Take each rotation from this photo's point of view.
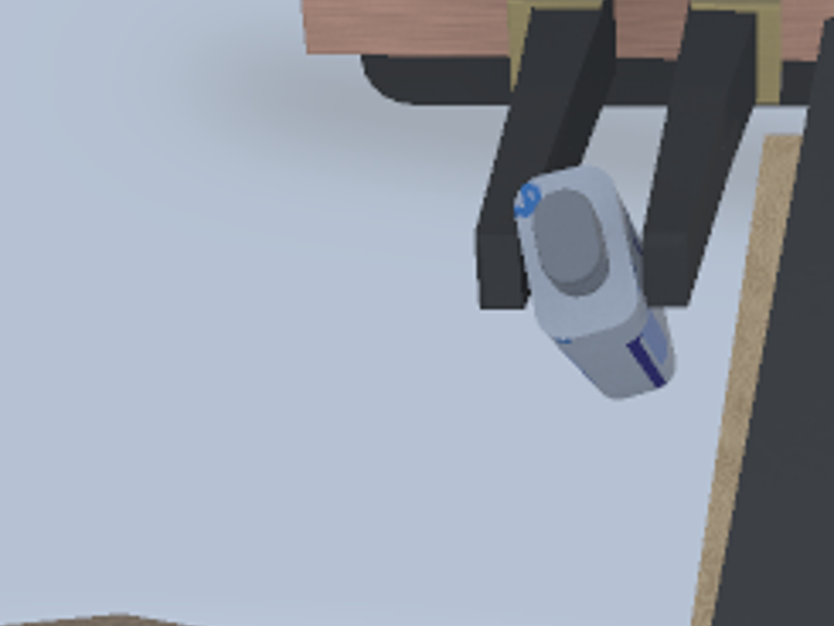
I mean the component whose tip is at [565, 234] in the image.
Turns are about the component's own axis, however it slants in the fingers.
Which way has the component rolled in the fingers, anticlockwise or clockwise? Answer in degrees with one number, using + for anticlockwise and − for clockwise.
15.1

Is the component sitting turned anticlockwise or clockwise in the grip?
anticlockwise
